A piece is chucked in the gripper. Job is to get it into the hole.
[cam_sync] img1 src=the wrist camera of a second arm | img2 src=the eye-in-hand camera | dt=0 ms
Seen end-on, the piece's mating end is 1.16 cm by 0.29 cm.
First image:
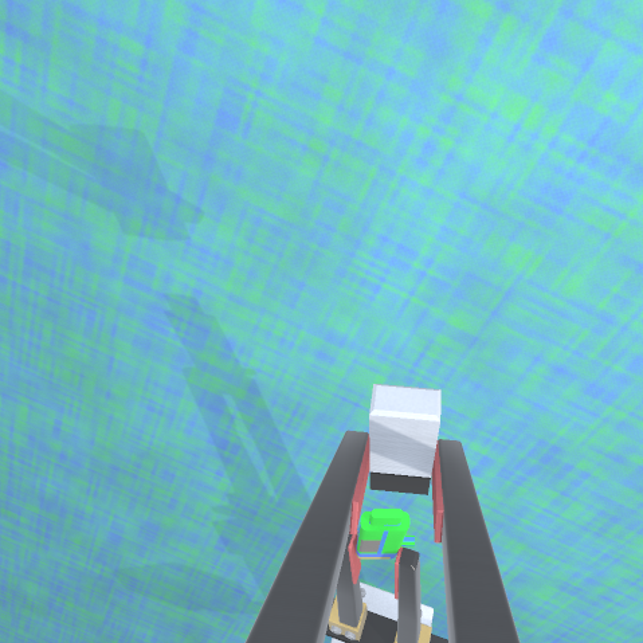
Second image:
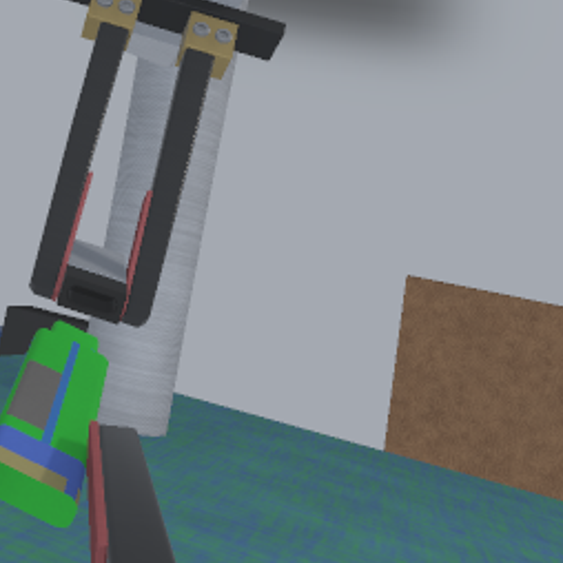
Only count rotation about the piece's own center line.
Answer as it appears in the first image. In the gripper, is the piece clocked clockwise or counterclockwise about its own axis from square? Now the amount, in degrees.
18 deg counterclockwise
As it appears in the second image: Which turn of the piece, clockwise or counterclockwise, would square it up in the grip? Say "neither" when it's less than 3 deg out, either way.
Counterclockwise
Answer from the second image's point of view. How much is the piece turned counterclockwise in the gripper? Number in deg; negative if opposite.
-18
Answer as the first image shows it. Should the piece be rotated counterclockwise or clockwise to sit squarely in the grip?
Clockwise
